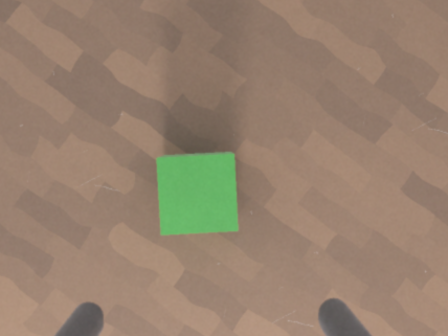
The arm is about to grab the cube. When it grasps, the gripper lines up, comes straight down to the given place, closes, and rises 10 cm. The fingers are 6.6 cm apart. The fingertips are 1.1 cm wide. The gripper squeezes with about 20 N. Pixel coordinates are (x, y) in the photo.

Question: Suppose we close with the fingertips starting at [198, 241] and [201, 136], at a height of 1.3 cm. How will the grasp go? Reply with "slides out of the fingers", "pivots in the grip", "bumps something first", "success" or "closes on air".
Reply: success
